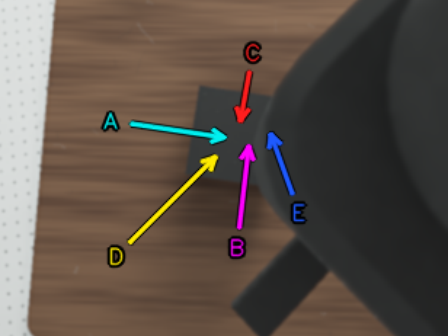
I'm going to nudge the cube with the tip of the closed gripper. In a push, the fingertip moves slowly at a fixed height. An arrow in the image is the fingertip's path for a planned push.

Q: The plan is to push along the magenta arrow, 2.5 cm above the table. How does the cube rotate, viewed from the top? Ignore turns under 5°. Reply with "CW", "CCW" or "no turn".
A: CCW

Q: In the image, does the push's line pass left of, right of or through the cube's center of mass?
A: Right of it

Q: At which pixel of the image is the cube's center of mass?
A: (236, 138)

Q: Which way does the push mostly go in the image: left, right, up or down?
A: up

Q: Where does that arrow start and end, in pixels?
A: From (239, 227) to (248, 146)
